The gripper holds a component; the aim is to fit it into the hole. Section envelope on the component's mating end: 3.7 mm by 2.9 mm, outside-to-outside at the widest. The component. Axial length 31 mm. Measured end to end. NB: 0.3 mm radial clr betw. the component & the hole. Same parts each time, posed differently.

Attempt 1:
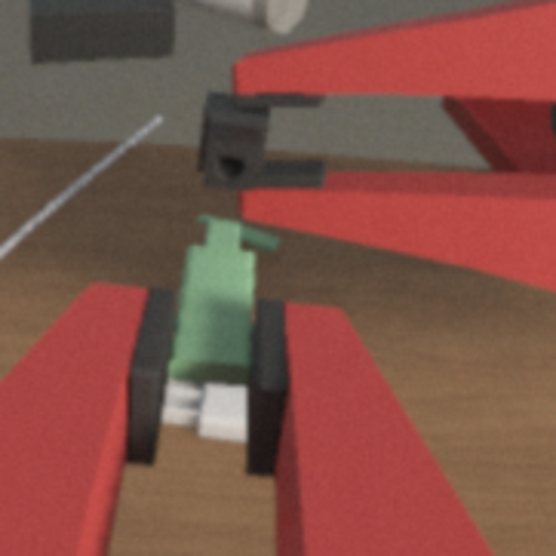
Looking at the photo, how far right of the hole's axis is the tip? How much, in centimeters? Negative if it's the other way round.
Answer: 0.0
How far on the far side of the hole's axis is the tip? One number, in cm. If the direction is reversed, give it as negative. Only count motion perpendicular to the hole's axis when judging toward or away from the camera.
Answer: 0.0
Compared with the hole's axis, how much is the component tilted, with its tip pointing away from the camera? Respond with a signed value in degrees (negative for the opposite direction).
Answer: 0
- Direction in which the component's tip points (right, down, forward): [-0.05, -0.47, 0.88]

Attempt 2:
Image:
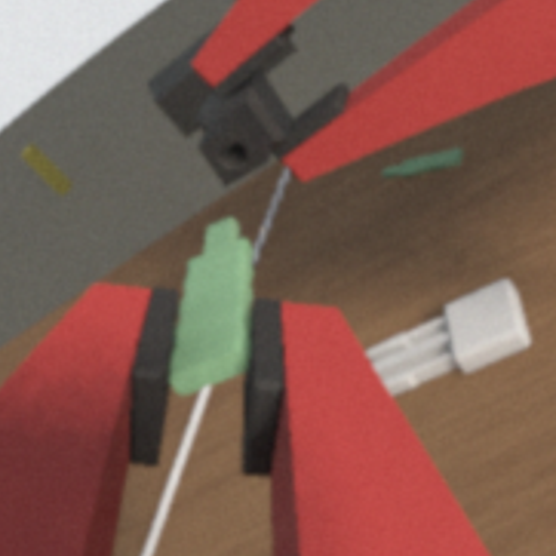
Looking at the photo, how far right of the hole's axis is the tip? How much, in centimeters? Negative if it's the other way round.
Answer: +0.2
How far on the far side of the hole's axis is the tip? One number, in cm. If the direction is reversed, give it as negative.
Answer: 0.0
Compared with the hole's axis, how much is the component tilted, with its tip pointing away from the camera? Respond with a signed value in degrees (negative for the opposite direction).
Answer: +5
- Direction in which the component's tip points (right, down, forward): [-0.05, -0.47, 0.88]

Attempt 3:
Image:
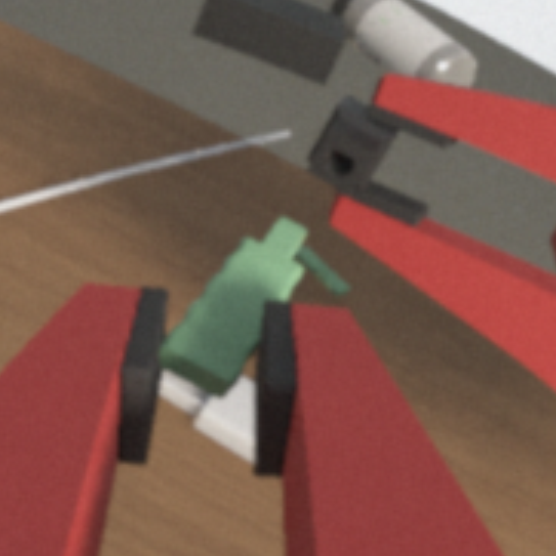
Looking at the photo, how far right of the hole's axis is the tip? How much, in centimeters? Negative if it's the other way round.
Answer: -0.2
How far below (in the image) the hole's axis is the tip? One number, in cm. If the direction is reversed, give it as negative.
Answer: +0.3
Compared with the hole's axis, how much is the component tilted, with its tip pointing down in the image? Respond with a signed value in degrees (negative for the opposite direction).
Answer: -7
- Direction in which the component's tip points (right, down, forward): [0.25, -0.46, 0.85]
